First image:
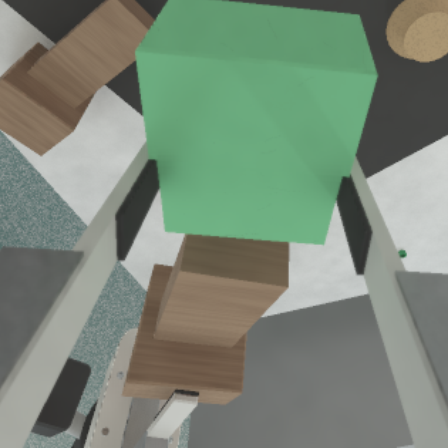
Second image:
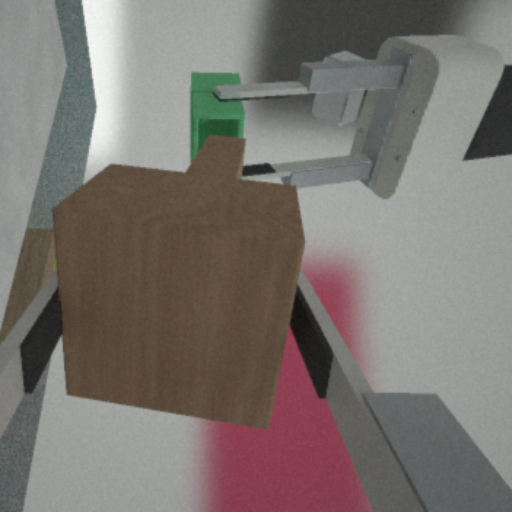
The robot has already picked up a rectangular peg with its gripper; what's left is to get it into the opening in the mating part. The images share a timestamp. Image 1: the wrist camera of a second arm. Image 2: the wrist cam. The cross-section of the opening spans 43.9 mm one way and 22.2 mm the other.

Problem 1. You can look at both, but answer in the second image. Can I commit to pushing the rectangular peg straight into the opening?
Not yet. Swing the rectangular peg's tail end 8 degrees to the right and 14 degrees away from the viewer, pivoting on its tip. Roll it 2 degrees anticlockwise, as seen from its tail end. Move the rectangular peg 3.1 mm to the left and 2.2 mm away from the viewer. Then push it straight in.
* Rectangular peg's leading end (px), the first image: [238, 254]
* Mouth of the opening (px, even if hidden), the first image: [249, 203]
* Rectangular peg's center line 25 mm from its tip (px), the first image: [223, 278]
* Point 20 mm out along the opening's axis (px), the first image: [246, 239]
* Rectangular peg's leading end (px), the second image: [224, 174]
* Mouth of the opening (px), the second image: [217, 155]
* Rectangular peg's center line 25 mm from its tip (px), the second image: [218, 189]
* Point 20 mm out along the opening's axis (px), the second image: [218, 173]
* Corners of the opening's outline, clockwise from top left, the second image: [198, 119], [238, 120], [233, 187], [197, 187]
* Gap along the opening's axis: 25.7 mm
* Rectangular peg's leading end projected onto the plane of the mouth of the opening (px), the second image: [222, 151]
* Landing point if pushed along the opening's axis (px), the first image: [241, 209]
